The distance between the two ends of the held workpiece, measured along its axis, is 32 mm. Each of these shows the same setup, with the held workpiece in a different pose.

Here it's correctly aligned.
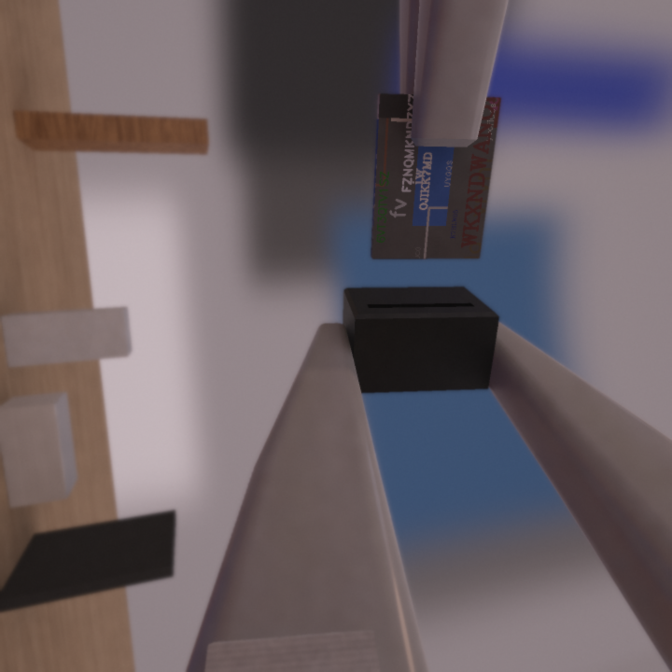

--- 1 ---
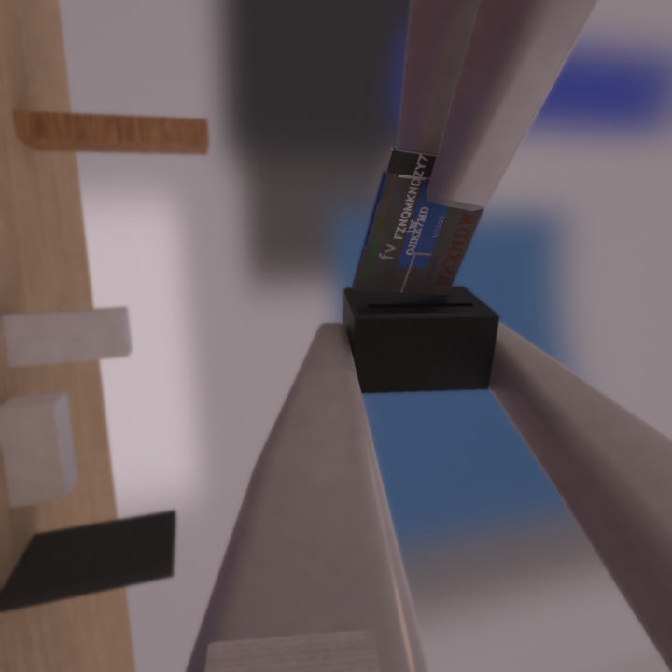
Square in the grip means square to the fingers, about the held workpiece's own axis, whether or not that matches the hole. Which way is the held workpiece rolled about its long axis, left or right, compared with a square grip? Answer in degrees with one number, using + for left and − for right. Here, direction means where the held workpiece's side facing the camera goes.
9.8
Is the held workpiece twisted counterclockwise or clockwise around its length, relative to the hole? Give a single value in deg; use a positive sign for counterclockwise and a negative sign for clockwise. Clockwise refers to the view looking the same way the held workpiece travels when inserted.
9.4
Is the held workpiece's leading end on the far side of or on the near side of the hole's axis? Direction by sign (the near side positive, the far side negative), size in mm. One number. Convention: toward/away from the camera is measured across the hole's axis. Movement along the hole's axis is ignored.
-4.4
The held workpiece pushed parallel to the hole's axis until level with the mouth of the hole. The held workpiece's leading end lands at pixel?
[400, 298]
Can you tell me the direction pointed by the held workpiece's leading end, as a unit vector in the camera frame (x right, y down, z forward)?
[-0.20, 0.77, 0.61]

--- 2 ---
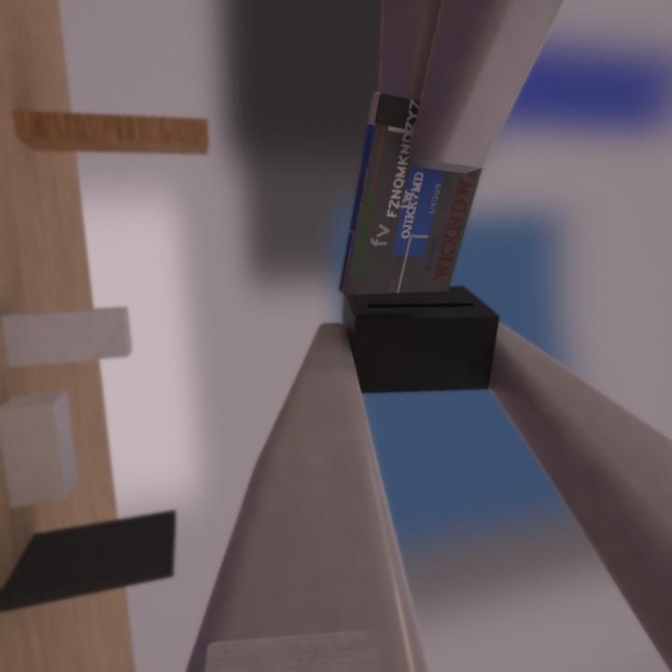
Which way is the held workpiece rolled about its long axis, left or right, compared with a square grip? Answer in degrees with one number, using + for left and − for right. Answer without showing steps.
0.0
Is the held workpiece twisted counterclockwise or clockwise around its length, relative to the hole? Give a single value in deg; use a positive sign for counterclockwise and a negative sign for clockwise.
23.0
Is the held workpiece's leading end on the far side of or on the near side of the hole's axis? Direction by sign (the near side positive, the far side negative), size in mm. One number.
18.1
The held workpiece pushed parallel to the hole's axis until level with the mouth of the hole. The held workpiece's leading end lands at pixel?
[393, 332]
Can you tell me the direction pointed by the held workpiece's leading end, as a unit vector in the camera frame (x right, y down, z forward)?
[-0.16, 0.89, 0.42]

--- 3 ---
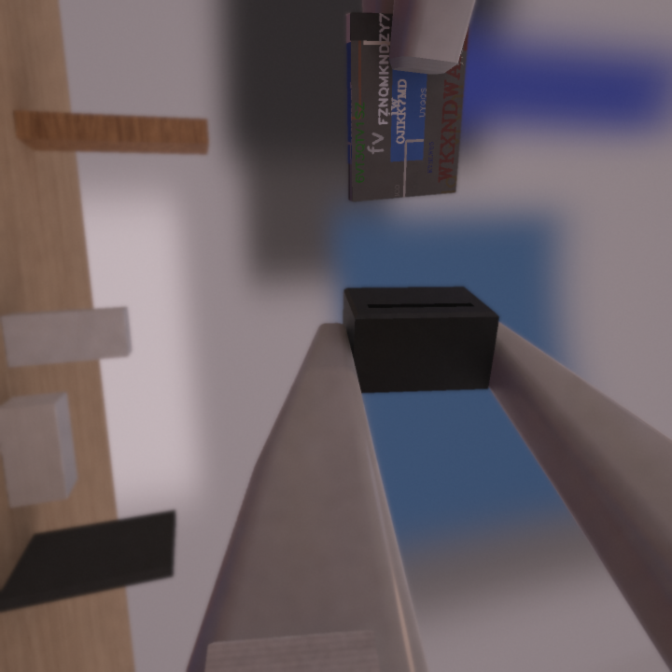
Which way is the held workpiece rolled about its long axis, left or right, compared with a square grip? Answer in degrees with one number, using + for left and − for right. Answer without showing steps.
2.6
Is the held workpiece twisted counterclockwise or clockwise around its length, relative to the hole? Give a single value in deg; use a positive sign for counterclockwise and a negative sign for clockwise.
14.4
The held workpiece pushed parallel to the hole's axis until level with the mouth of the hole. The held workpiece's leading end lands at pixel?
[396, 305]
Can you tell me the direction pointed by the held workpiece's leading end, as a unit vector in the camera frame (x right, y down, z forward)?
[0.02, 0.91, 0.42]

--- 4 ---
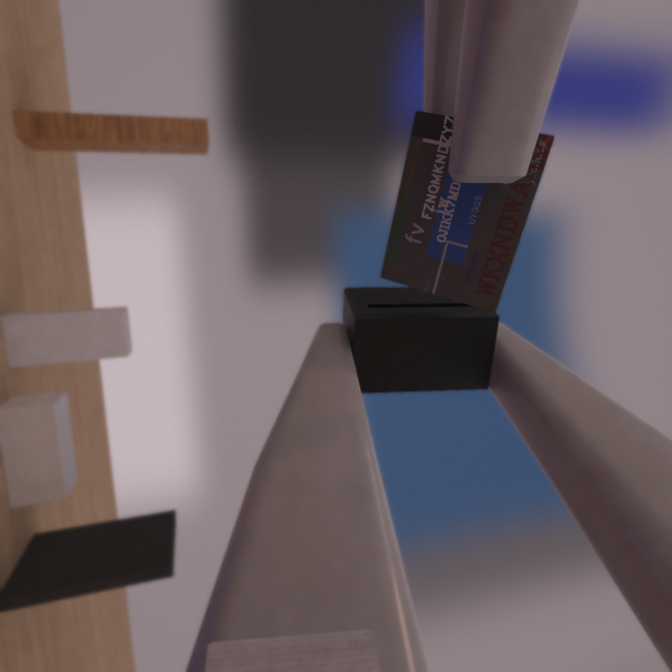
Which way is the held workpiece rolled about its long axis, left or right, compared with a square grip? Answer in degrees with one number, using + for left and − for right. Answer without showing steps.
30.2
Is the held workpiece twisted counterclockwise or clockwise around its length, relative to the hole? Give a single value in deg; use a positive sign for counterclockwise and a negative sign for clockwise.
-30.3
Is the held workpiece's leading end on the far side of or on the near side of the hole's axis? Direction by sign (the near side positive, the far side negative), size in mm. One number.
10.6
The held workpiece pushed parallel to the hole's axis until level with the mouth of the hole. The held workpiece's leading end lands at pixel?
[433, 322]
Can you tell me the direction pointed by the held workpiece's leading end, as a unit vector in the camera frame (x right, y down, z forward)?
[-0.16, 0.88, 0.44]
